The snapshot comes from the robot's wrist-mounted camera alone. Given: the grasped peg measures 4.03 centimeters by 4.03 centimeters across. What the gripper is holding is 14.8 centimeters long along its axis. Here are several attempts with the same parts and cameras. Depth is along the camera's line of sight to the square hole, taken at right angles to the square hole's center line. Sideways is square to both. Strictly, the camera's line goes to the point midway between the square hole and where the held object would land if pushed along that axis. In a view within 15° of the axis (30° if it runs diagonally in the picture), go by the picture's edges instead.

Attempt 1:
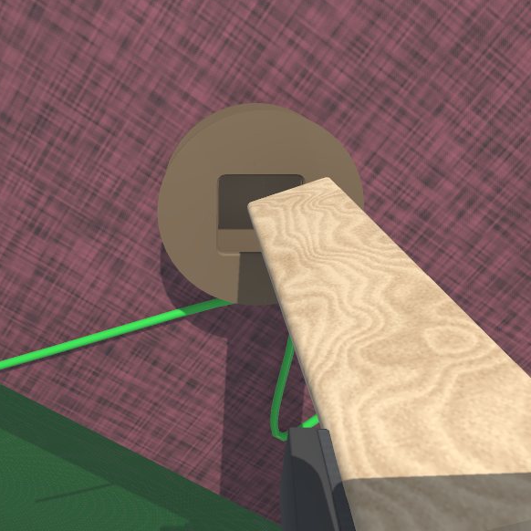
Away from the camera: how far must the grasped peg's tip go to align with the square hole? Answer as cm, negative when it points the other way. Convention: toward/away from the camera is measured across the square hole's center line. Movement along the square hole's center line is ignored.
-0.8
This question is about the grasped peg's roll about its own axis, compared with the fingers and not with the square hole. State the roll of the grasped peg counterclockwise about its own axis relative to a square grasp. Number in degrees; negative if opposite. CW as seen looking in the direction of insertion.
19
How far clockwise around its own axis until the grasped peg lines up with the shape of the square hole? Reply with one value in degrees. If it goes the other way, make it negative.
19
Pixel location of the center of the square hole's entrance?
(259, 216)
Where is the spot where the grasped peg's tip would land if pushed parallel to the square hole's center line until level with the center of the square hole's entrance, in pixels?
(293, 217)
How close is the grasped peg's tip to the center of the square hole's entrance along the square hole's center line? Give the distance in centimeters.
1.3 cm

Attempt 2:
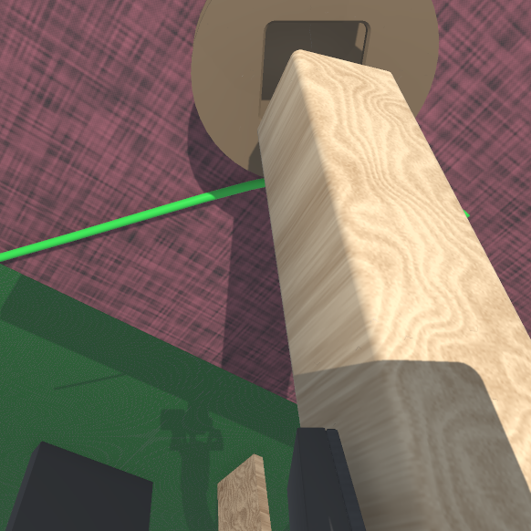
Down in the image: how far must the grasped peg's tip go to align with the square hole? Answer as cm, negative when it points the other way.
-0.7
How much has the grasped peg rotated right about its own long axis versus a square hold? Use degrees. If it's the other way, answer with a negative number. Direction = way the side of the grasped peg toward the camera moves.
15
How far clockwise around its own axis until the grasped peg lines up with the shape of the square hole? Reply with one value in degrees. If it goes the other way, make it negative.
-15
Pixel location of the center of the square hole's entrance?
(312, 75)
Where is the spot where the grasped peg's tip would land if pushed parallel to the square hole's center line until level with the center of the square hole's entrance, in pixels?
(311, 92)
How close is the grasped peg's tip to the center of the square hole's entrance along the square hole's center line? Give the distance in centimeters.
1.7 cm

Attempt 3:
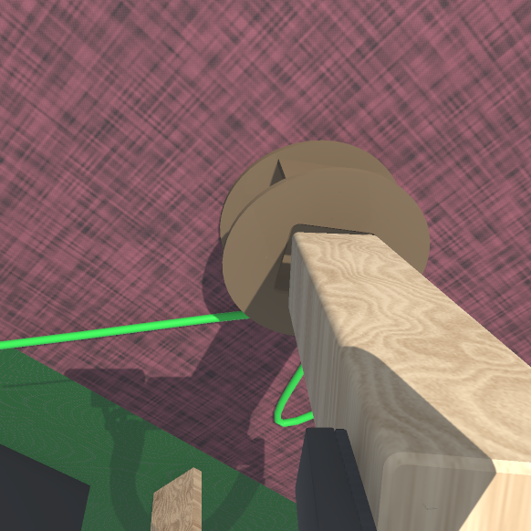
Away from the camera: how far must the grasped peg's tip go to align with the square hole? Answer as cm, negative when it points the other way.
0.0
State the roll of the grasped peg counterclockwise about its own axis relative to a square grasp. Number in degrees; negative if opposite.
-1
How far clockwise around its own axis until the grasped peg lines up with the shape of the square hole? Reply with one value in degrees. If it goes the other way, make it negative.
9
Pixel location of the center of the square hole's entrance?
(323, 264)
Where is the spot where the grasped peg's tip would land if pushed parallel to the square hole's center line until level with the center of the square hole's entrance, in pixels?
(327, 262)
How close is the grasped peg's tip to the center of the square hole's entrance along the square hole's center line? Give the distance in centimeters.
0.9 cm

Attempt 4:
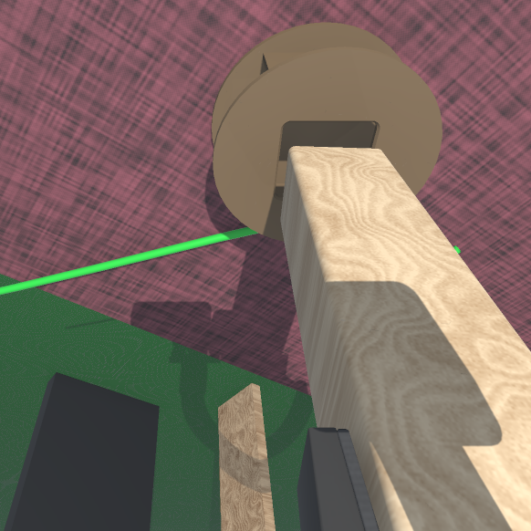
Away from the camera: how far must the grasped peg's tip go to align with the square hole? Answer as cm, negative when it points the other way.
-0.7
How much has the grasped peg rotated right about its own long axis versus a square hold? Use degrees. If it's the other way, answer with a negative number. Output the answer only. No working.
1
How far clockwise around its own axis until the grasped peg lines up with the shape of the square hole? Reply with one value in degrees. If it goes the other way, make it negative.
0
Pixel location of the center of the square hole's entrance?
(323, 163)
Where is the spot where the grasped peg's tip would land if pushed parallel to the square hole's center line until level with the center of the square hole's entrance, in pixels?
(324, 175)
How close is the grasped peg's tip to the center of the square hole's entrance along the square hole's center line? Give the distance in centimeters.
1.0 cm

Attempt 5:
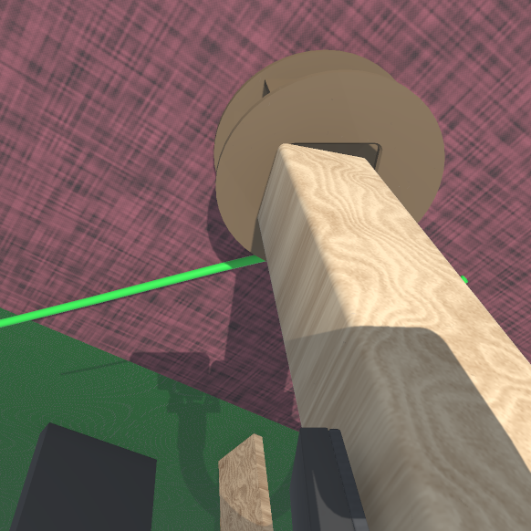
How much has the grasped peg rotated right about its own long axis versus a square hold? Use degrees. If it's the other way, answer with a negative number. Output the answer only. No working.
11
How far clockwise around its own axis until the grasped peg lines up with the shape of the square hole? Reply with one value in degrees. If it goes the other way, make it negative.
-11
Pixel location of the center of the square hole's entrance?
(327, 186)
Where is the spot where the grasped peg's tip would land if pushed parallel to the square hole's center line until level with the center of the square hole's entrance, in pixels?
(309, 187)
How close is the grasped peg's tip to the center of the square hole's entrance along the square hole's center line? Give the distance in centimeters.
0.2 cm

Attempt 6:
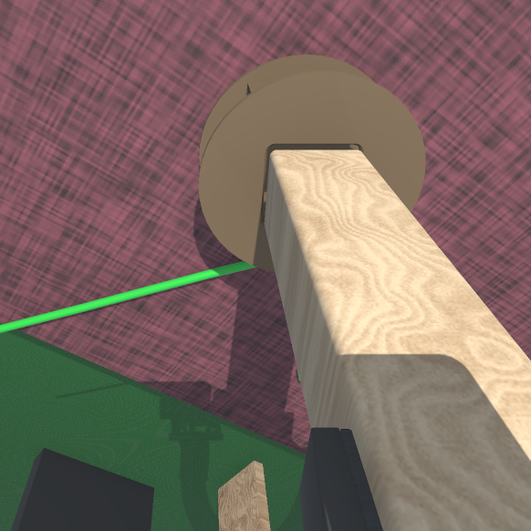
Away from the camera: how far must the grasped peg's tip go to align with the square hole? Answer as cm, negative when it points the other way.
0.0
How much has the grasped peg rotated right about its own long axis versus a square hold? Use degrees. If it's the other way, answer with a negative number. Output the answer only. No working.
0
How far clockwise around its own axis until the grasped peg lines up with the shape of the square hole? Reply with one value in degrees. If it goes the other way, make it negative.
0
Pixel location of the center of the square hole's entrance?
(309, 187)
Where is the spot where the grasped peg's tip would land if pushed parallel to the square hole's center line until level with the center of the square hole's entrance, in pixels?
(309, 187)
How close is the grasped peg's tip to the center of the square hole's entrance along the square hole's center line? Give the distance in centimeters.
0.3 cm

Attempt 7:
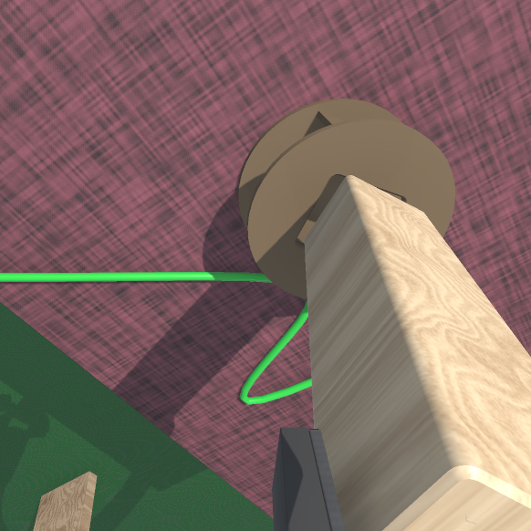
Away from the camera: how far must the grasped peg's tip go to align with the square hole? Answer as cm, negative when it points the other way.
0.2
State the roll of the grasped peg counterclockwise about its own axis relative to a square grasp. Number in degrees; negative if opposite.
-25
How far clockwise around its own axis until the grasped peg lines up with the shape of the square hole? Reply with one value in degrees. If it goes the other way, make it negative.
-4
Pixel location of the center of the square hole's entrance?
(349, 222)
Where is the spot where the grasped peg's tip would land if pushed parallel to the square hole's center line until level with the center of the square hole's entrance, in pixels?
(353, 215)
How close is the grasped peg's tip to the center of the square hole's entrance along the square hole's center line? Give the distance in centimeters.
1.2 cm

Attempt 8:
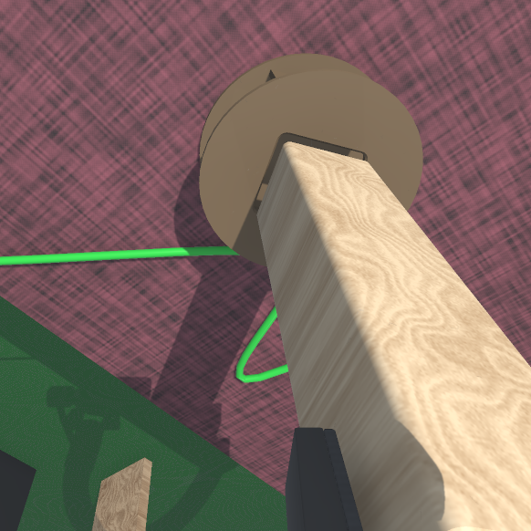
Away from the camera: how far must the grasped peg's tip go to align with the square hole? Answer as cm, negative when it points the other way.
0.0
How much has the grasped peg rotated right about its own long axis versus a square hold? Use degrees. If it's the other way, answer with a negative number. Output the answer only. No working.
15
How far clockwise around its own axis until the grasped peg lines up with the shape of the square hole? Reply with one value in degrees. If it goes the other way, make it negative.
0
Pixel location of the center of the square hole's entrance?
(308, 184)
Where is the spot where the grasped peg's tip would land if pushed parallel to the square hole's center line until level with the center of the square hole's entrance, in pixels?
(308, 184)
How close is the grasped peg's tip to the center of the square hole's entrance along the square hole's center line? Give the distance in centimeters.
0.6 cm
